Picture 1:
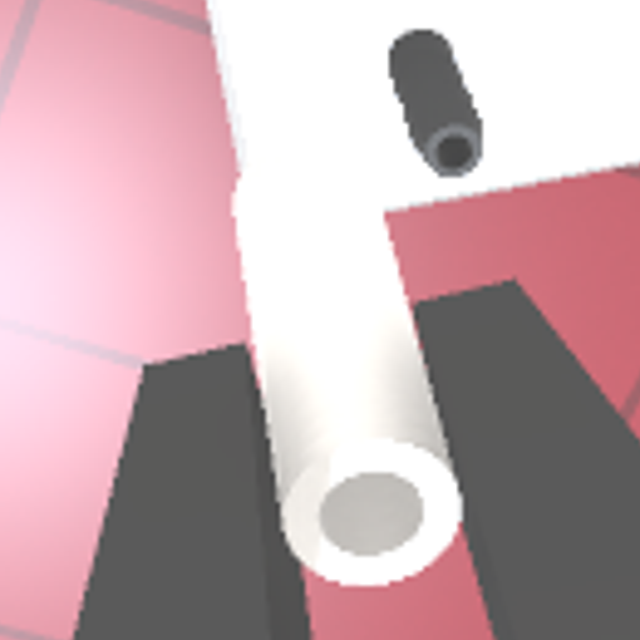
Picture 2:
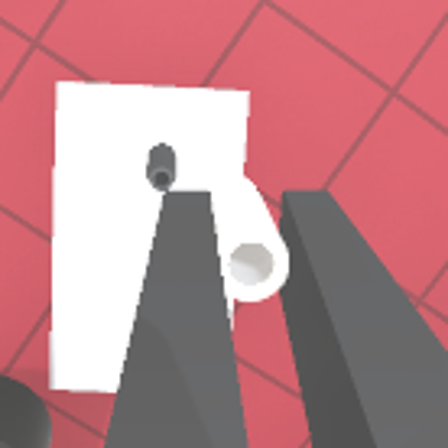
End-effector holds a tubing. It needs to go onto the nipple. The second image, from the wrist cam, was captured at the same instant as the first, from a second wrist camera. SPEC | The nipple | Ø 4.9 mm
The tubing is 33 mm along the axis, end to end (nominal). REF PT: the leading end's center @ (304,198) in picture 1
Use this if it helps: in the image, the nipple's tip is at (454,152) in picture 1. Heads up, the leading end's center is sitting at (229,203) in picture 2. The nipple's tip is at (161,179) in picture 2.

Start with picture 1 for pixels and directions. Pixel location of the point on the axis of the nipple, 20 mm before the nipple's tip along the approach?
(508,298)
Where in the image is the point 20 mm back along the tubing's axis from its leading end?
(341,373)
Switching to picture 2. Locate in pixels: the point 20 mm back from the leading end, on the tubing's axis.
(241,236)
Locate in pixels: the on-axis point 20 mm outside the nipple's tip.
(161,214)
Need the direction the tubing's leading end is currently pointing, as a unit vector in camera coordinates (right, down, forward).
[0.00, -0.19, 0.98]
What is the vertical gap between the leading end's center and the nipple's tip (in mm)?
5.9
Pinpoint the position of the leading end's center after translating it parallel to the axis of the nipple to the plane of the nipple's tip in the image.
(227,193)
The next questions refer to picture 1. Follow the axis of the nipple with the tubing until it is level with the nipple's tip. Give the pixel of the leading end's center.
(295,158)
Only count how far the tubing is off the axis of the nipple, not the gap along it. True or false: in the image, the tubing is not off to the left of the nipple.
False
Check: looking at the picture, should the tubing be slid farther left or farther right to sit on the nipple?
Farther right
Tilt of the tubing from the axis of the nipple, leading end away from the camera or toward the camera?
Toward
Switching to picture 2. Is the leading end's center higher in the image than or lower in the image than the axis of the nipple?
Lower
